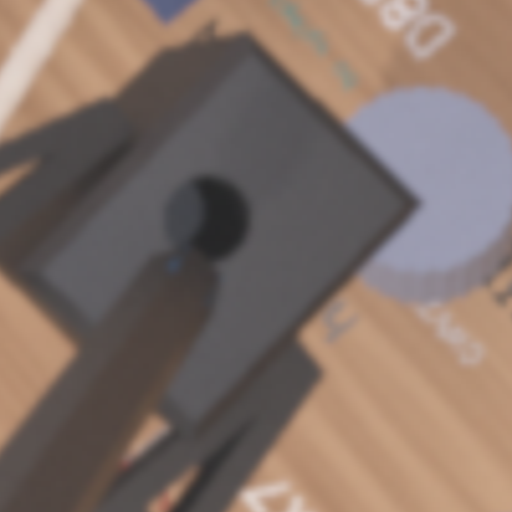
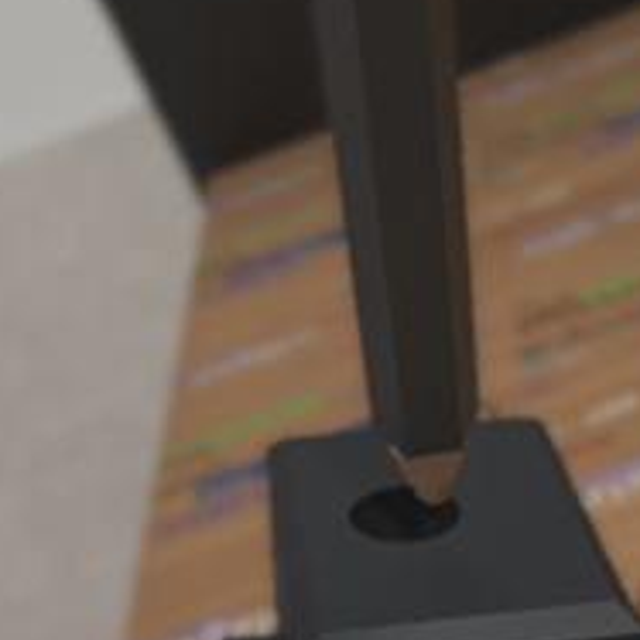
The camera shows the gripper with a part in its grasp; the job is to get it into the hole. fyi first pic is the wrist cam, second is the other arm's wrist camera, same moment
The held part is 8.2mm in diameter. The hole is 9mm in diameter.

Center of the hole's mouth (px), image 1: [207, 219]
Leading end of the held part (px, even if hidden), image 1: [198, 260]
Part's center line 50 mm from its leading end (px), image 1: [108, 391]
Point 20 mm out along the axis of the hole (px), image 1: [244, 227]
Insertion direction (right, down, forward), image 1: [-0.07, -0.01, 1.00]
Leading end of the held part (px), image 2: [436, 514]
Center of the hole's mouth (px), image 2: [404, 513]
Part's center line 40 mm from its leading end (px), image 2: [394, 102]
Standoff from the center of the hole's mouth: 2 mm
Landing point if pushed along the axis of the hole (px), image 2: [436, 534]
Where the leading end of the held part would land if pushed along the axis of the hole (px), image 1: [195, 259]
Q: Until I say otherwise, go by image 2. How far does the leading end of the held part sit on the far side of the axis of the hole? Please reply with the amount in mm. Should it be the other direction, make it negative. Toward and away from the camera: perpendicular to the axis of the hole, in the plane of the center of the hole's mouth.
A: -3
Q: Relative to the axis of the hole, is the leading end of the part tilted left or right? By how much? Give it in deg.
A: Right, 3°
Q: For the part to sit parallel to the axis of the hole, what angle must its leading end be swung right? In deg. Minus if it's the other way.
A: -3
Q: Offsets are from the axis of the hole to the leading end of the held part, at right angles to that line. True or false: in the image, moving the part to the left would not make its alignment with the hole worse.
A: True
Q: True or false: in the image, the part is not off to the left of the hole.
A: True
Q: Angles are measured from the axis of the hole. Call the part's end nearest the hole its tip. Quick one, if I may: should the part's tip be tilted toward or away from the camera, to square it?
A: Toward
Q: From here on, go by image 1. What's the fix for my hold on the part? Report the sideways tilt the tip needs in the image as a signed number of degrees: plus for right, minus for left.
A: -18°
